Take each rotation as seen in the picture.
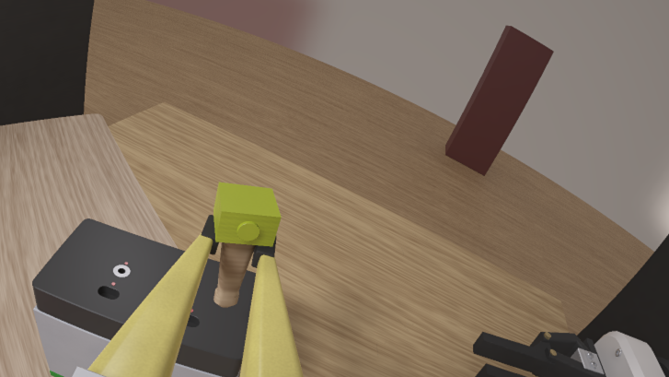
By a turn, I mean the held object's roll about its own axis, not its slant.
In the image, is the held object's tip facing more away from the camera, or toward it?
away
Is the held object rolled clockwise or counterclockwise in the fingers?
counterclockwise
